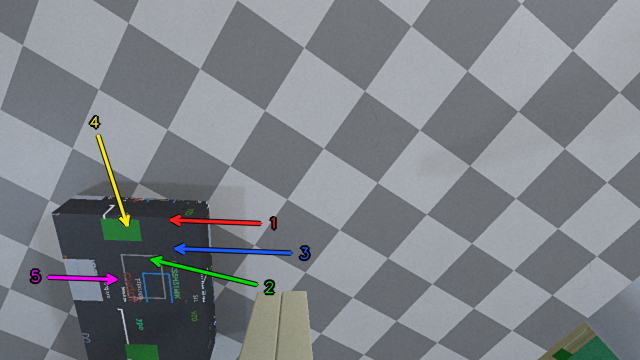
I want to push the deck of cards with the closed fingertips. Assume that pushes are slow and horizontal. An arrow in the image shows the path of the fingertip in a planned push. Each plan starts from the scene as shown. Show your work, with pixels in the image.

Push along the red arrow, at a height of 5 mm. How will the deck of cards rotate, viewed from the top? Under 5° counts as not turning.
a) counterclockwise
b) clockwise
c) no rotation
Center of mass: [146, 284]
Path: [259, 223] to [171, 219]
Looking along the push, its line passes 37 mm right of the center of mass.
Pushing on the right turns it counterclockwise.
Answer: a

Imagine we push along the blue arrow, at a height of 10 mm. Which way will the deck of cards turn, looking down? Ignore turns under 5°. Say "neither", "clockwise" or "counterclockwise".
Center of mass: [146, 284]
Path: [290, 253] to [176, 248]
Looking along the push, its line passes 23 mm right of the center of mass.
Pushing on the right turns it counterclockwise.
Answer: counterclockwise
